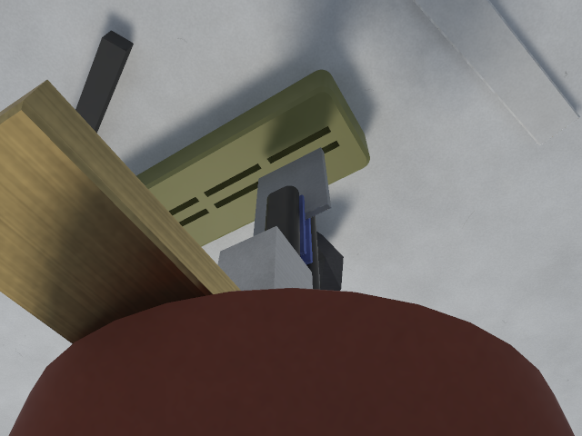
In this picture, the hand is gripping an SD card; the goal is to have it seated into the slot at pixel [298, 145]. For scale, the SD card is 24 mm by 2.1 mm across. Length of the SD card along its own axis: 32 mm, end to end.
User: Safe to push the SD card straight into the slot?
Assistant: No. Move the SD card 2.4 mm to the right and 3.7 mm toward the viewer. Then slide it straight in.

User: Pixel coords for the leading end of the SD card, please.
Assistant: [290, 165]

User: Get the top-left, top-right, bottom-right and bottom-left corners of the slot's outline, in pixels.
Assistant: [266, 158], [327, 126], [331, 131], [270, 163]

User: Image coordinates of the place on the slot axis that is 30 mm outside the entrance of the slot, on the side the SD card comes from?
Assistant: [297, 194]

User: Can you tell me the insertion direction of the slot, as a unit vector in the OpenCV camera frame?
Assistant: [0.03, -0.60, 0.80]

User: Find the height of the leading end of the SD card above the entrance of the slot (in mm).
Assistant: 7.2 mm

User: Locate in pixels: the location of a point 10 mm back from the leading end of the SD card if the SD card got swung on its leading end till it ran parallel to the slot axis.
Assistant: [289, 181]
